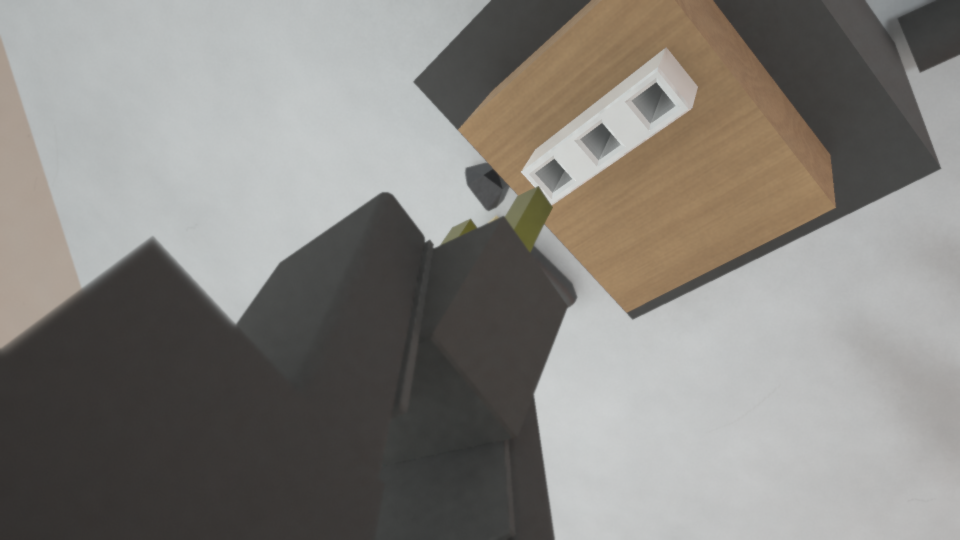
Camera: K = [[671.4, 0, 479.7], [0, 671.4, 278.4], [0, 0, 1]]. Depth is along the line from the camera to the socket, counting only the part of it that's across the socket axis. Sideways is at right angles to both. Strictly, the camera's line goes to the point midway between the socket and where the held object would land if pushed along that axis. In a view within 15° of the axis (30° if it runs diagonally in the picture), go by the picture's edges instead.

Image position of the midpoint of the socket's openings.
(599, 143)
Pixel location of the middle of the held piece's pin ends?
(468, 232)
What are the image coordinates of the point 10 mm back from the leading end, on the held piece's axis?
(442, 272)
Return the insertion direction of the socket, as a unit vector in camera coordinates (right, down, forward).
[0.34, -0.58, 0.74]
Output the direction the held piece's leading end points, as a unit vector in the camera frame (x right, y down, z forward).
[0.34, -0.58, 0.74]
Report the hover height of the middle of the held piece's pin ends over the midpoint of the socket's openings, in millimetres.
38
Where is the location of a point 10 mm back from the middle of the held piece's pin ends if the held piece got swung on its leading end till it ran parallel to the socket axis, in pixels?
(442, 272)
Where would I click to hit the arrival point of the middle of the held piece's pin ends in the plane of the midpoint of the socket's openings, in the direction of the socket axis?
(539, 126)
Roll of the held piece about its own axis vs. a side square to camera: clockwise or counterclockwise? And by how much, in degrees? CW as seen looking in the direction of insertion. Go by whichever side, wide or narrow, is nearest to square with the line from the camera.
26° clockwise
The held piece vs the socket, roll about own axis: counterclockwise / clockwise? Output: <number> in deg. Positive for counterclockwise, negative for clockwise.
-10
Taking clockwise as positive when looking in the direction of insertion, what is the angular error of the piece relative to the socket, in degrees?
10°
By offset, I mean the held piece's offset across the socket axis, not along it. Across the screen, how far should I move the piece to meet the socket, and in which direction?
11 mm to the right
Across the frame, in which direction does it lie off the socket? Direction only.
left
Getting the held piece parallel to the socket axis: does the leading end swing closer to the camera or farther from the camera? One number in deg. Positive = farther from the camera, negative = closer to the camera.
0
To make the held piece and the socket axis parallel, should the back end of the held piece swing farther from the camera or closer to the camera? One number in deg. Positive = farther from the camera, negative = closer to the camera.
0
